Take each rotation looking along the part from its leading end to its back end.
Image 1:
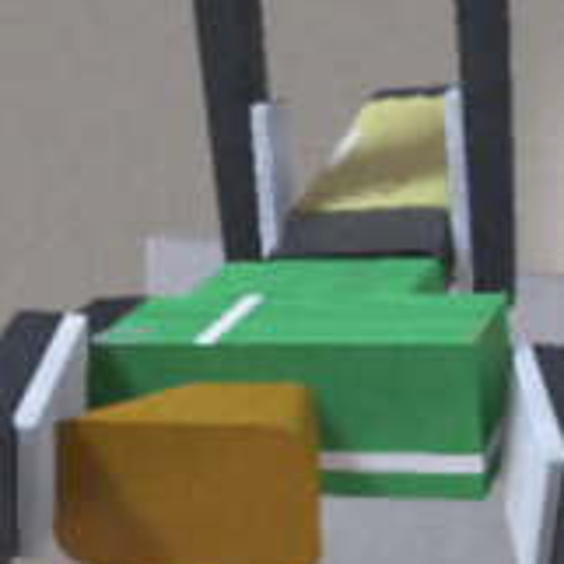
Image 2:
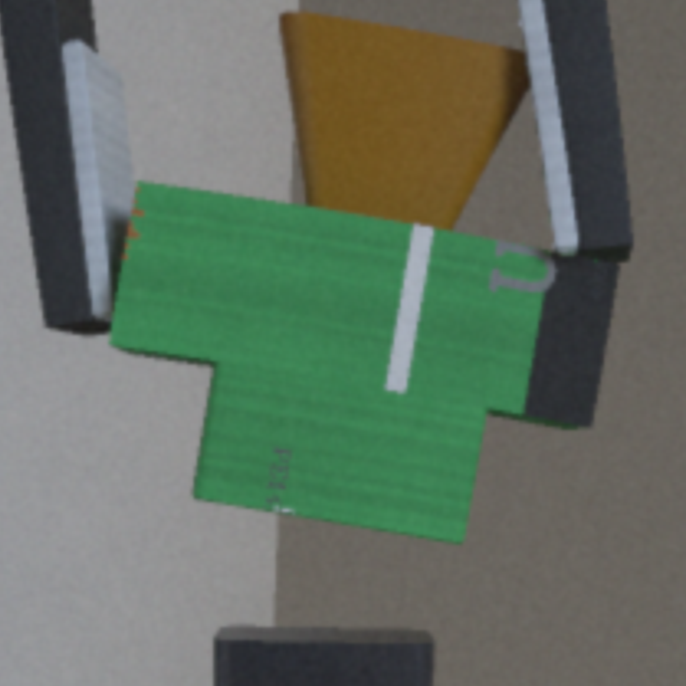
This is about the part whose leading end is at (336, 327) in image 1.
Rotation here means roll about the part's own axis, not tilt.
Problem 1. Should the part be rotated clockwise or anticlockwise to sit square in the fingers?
Anticlockwise
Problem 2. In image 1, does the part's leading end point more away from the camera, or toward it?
Away
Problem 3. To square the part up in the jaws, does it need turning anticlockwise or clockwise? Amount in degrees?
Anticlockwise, 10°
